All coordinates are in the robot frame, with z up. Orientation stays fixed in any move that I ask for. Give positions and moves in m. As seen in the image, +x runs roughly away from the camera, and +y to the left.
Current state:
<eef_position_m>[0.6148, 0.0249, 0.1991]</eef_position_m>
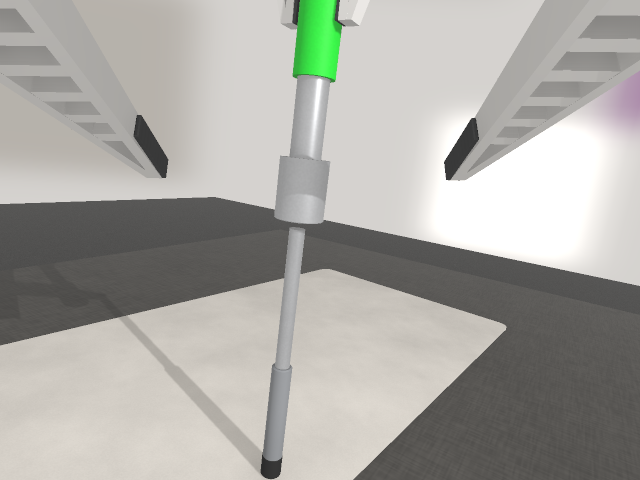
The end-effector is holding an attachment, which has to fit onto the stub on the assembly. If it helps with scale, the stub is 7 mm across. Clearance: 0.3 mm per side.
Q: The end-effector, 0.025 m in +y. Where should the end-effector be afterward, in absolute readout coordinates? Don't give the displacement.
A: [0.6148, 0.0499, 0.1991]
